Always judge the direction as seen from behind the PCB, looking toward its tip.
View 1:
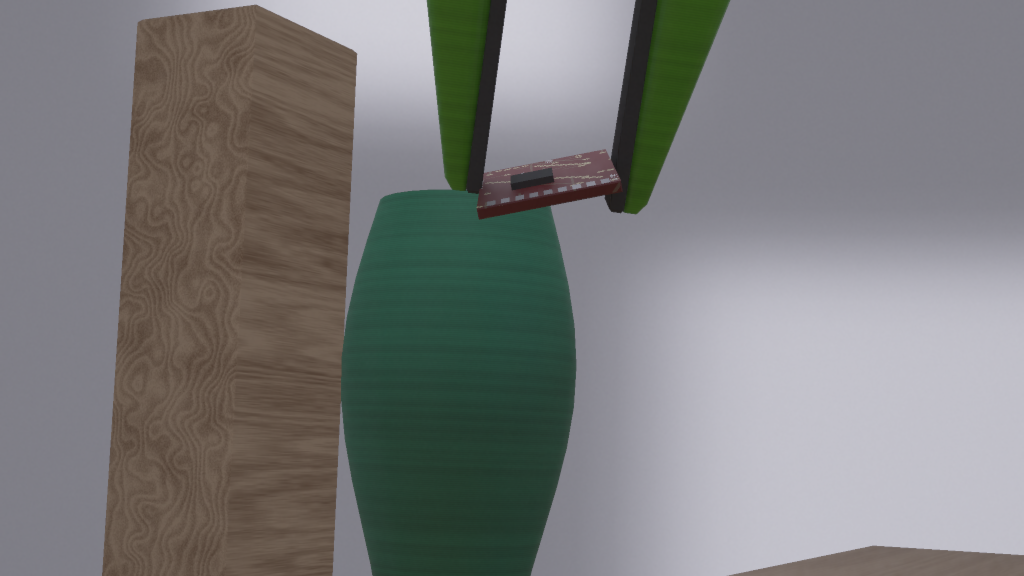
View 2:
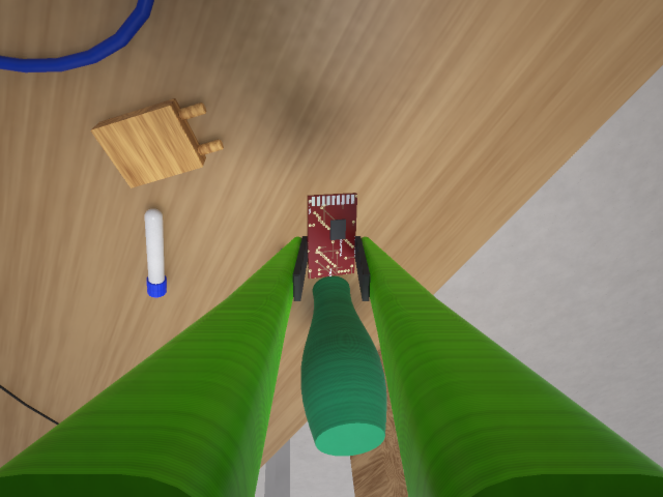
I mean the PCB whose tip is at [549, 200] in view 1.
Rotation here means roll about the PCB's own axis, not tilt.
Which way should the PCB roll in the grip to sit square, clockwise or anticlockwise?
Anticlockwise
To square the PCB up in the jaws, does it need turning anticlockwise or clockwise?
Anticlockwise
